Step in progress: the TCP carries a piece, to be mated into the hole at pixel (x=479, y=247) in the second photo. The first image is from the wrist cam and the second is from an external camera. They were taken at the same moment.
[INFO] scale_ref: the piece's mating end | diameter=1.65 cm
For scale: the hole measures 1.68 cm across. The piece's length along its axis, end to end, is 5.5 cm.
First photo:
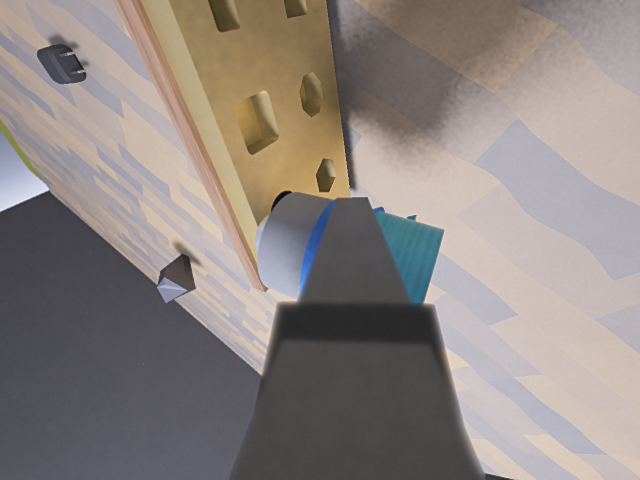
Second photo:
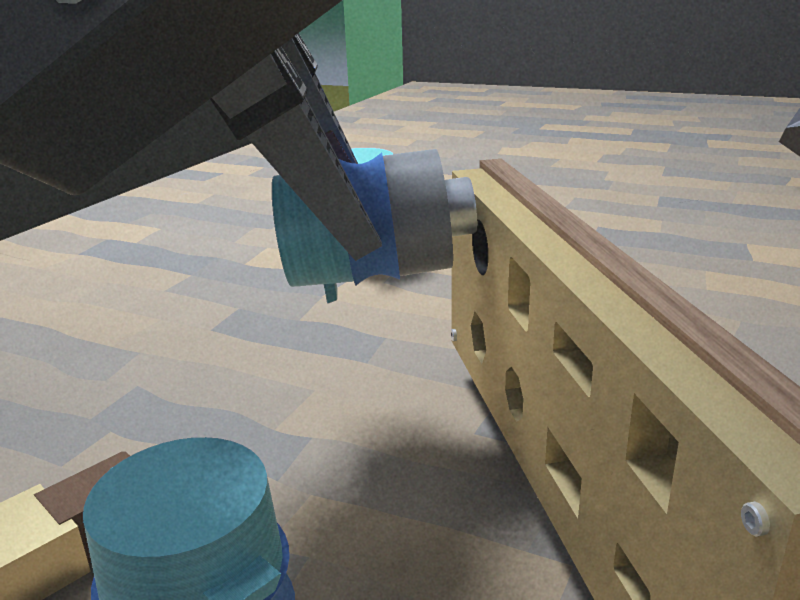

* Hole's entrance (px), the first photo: [285, 212]
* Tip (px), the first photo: [268, 235]
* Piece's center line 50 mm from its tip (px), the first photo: [410, 278]
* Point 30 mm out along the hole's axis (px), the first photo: [354, 227]
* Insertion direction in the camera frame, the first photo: [-0.83, -0.22, 0.52]
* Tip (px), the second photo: [472, 204]
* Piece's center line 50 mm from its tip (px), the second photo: [301, 229]
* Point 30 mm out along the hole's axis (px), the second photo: [380, 257]
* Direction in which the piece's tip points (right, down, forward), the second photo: [0.99, -0.14, 0.01]
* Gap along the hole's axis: 2.3 mm
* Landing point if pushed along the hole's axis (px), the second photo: [479, 204]
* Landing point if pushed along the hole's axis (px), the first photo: [264, 233]
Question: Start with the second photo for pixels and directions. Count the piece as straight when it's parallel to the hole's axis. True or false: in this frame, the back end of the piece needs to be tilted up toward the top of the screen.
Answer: True
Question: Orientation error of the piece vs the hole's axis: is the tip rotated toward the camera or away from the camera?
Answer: Toward
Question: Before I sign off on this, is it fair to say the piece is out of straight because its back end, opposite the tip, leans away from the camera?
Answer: Yes
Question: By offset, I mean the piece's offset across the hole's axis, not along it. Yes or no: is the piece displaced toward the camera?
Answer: Yes
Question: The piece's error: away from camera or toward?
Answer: Toward the camera.
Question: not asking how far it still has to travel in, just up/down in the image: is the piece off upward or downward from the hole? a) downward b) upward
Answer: b
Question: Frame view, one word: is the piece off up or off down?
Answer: up
